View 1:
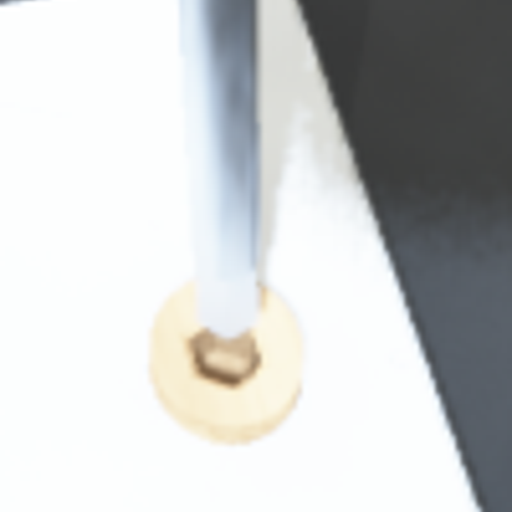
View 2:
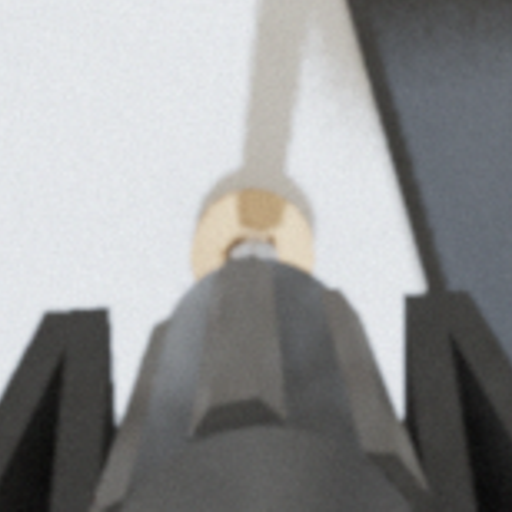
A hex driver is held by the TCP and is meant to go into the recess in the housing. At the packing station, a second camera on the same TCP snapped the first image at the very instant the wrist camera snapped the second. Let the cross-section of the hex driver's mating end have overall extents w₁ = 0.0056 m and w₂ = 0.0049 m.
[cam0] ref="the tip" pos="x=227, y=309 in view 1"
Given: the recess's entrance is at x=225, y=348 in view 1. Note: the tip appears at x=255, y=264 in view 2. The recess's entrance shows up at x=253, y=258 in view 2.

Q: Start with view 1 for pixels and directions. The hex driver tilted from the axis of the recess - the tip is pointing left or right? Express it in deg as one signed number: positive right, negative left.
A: 2

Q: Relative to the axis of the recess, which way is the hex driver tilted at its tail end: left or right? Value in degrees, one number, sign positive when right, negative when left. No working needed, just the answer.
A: -2
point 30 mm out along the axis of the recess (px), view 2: x=265, y=289
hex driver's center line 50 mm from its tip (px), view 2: x=257, y=325
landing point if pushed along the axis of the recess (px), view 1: x=225, y=347

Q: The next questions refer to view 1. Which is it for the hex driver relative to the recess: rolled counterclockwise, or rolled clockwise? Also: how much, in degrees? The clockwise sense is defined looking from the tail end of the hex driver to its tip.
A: clockwise, 14°

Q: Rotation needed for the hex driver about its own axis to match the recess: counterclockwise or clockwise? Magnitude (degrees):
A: counterclockwise, 14°
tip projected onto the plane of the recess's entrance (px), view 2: x=252, y=257
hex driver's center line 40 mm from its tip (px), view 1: x=219, y=33

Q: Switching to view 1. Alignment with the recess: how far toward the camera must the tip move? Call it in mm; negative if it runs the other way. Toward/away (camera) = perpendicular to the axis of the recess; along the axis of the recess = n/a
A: 0.1

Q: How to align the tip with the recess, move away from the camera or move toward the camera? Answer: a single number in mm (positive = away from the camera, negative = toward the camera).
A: -0.1
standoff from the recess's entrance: 6.7 mm
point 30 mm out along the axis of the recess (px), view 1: x=235, y=160
